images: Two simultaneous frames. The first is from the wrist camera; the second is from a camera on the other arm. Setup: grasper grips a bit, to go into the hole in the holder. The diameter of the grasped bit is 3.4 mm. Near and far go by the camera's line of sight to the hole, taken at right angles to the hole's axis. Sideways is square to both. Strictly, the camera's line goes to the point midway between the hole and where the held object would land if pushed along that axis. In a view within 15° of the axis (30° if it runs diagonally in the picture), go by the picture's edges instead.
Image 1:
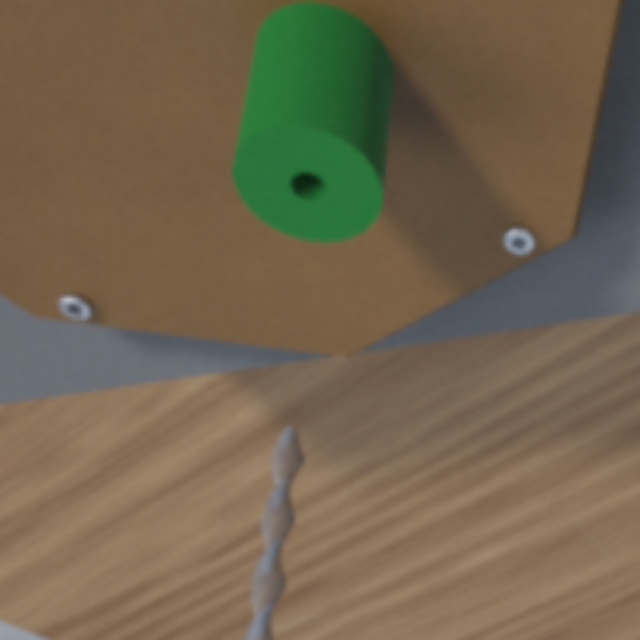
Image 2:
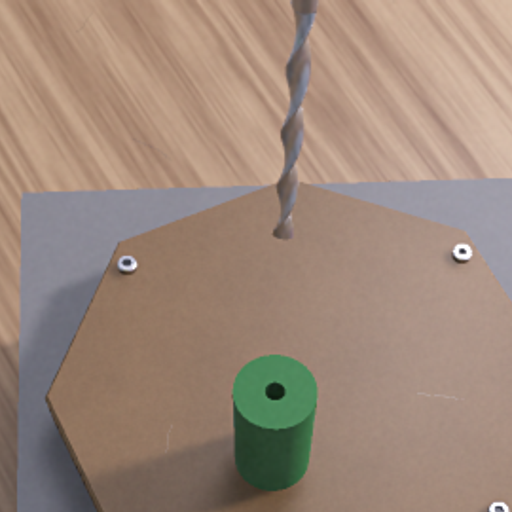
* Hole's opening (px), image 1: (309, 187)
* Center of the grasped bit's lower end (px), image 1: (291, 436)
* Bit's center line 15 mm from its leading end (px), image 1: (275, 542)
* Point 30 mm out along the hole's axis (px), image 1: (284, 362)
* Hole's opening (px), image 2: (275, 391)
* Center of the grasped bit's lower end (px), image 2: (282, 235)
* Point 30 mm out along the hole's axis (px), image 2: (280, 280)
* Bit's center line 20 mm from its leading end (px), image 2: (294, 112)
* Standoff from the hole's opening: 0.041 m
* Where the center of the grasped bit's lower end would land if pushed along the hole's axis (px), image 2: (274, 399)
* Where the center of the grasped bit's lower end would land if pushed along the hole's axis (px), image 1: (323, 186)
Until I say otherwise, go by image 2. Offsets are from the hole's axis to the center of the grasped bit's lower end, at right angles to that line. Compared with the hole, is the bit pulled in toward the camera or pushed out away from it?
Pulled in
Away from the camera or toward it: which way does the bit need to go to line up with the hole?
away
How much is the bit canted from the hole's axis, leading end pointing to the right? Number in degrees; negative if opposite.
-2
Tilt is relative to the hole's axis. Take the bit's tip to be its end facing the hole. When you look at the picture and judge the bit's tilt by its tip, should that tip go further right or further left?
The tip should go further right.
